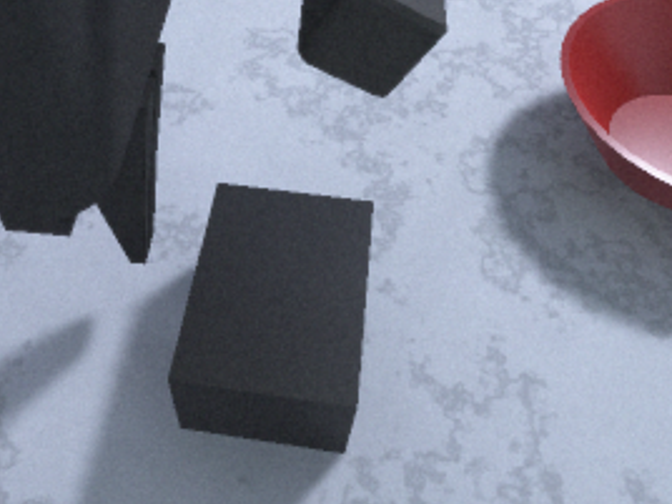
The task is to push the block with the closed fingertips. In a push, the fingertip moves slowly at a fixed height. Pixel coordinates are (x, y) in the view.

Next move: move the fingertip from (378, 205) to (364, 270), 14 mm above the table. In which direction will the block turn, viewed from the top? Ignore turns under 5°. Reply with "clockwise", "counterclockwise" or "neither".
clockwise
